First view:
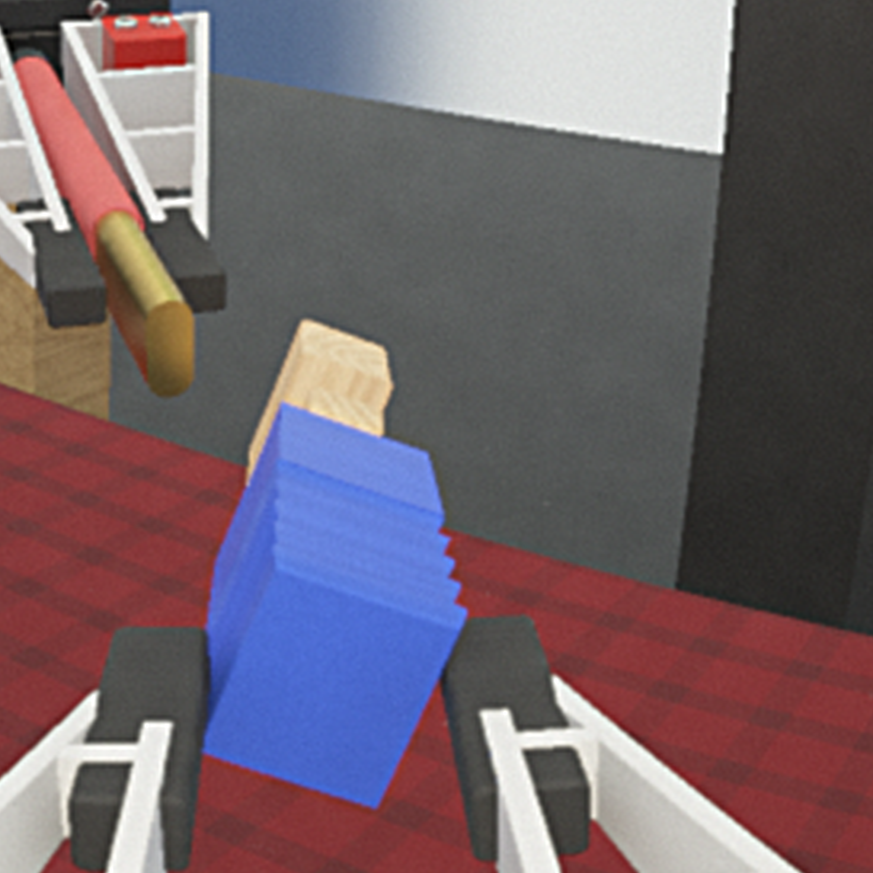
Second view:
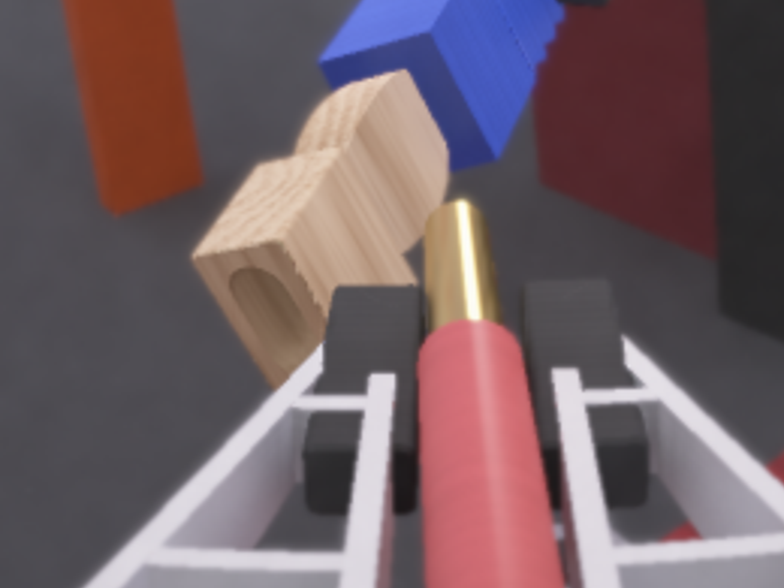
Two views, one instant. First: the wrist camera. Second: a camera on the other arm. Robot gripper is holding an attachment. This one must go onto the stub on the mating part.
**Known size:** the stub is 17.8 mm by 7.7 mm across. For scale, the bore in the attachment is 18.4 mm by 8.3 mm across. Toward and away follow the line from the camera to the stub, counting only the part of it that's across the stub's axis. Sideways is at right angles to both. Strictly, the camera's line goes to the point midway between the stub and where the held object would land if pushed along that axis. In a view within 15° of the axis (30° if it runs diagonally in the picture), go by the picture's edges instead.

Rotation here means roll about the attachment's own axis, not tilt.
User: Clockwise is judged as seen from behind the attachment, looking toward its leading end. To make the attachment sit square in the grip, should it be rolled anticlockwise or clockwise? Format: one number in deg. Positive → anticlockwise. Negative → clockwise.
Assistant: 23
